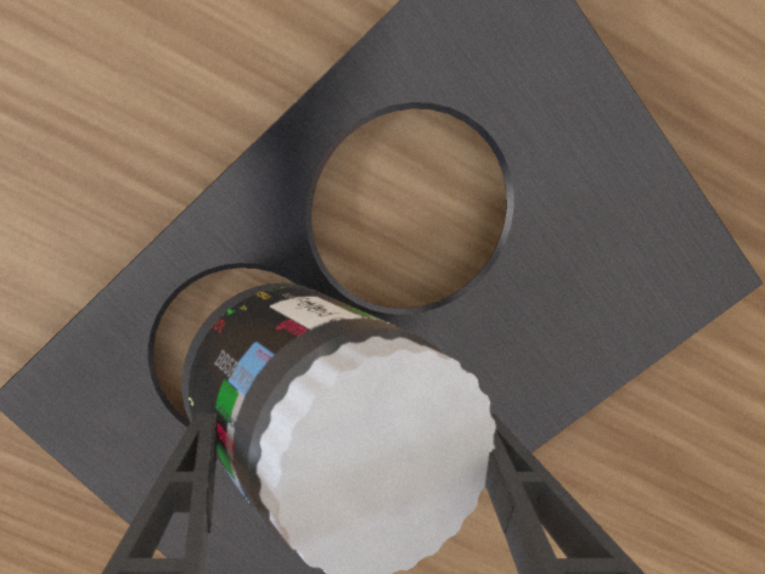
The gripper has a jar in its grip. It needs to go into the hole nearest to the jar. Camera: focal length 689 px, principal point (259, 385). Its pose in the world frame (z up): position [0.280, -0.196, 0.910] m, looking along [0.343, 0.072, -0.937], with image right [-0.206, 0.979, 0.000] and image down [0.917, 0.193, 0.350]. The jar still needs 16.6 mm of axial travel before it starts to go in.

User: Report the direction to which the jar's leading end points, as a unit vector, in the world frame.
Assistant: [0.09, -0.35, -0.93]
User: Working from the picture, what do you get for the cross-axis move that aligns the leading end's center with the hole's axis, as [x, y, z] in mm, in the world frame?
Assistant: [1.6, -9.6, 0.0]
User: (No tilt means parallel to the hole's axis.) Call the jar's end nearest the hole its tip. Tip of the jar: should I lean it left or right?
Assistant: Right.
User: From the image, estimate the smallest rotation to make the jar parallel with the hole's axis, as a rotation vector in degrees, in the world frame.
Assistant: [20, 5, 0]
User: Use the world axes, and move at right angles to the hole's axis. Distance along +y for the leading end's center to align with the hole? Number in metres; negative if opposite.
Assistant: -0.0096
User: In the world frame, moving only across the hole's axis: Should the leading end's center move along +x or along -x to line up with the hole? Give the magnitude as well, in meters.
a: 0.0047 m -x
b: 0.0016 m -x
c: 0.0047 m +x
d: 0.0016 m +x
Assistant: d
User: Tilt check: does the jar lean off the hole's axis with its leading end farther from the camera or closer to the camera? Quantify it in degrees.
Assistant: farther, 1°
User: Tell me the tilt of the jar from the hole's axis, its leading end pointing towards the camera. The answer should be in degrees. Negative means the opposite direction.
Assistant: -1
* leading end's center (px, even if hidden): (271, 374)
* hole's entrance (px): (243, 358)
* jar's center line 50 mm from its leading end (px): (337, 427)
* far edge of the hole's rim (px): (243, 440)
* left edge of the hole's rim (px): (153, 357)
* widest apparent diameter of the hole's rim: 181 px
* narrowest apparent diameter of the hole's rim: 171 px
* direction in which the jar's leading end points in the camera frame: [-0.36, -0.31, 0.88]
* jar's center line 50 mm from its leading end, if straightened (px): (274, 435)
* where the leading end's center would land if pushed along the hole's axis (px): (270, 359)
